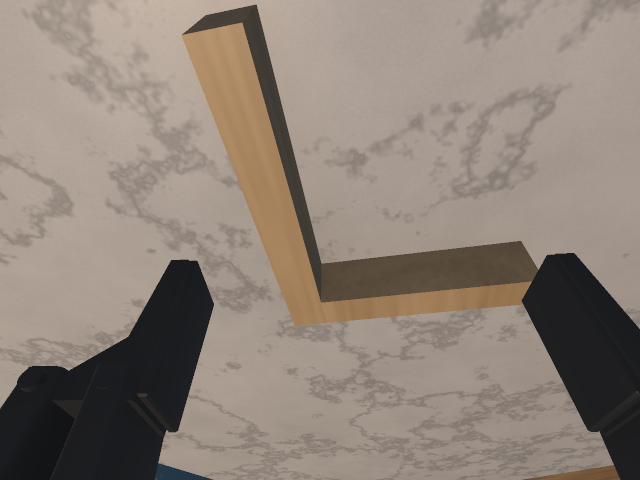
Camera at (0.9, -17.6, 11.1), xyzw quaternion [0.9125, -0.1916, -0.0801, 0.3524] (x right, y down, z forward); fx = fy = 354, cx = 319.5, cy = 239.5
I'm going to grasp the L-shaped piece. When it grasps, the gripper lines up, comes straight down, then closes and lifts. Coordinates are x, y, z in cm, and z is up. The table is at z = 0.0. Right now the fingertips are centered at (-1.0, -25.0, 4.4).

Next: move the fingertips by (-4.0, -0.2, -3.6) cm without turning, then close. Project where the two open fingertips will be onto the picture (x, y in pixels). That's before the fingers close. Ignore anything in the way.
(148, 243) and (380, 239)

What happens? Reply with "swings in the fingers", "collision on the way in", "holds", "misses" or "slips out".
holds

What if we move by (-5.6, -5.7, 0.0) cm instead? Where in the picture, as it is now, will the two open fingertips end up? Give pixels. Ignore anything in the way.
(179, 396) and (395, 395)

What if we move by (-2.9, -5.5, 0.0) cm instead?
(230, 383) and (459, 382)
